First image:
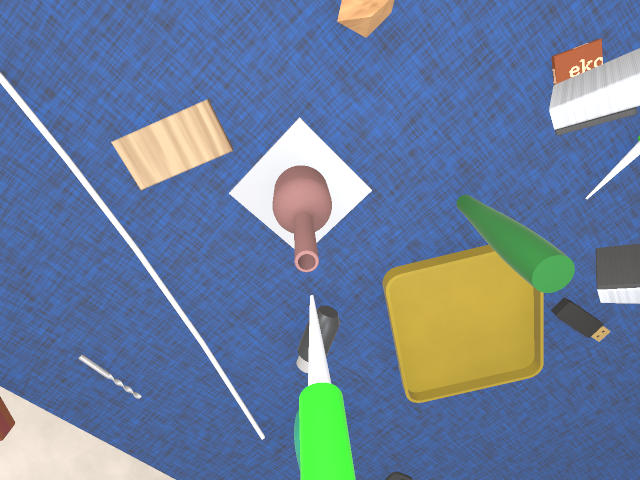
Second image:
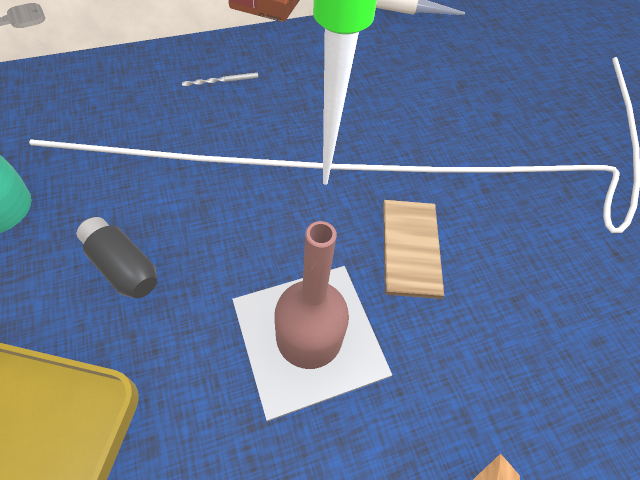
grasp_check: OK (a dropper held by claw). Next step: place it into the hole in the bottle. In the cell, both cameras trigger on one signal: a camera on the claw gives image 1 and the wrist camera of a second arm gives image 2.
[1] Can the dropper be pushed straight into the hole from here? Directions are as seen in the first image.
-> Not yet. Shift the dropper 0.08 cm left. Then guide it straight in.
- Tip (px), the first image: [311, 296]
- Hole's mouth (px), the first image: [306, 262]
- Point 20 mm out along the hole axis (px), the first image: [308, 286]
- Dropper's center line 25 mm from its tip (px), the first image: [315, 341]
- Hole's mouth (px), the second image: [321, 233]
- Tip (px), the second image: [325, 182]
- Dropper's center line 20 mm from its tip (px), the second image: [331, 127]
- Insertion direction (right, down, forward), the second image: [-0.05, 0.52, 0.85]
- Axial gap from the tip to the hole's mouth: 2.64 cm
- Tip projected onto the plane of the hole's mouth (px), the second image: [319, 234]
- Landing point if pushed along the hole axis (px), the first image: [308, 262]

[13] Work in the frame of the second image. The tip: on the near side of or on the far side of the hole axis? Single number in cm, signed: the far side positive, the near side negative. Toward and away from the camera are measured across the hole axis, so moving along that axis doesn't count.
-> -0.07

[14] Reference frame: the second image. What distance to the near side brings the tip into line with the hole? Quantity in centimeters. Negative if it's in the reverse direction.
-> -0.07
